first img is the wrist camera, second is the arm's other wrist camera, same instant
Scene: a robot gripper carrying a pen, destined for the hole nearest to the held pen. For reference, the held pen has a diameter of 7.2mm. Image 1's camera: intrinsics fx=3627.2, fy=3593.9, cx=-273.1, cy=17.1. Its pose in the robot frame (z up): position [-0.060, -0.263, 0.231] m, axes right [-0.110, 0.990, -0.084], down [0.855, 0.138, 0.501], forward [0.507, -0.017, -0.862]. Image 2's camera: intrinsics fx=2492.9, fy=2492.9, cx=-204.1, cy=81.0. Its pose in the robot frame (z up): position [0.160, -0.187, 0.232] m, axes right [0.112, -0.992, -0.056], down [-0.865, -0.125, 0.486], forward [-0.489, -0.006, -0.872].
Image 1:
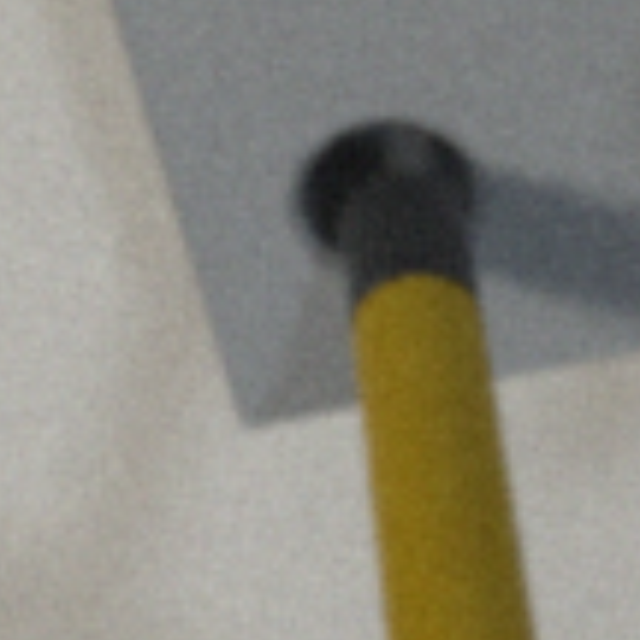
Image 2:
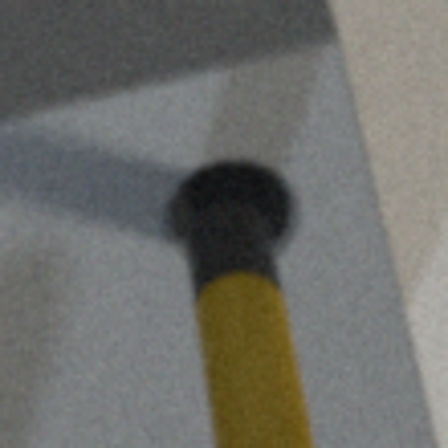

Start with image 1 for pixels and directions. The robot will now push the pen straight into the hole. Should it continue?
Yes. It's lined up and straight, so guide it straight in.
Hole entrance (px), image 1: (388, 201)
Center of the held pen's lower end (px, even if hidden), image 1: (401, 214)
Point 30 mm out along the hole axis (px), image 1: (431, 520)
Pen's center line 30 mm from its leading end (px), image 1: (446, 536)
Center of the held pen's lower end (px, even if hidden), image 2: (226, 232)
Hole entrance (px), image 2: (231, 216)
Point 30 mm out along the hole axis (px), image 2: (270, 431)
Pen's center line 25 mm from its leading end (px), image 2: (258, 410)
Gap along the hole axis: 1.9 mm
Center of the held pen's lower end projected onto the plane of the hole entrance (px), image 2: (224, 220)
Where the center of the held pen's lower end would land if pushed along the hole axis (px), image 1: (399, 196)
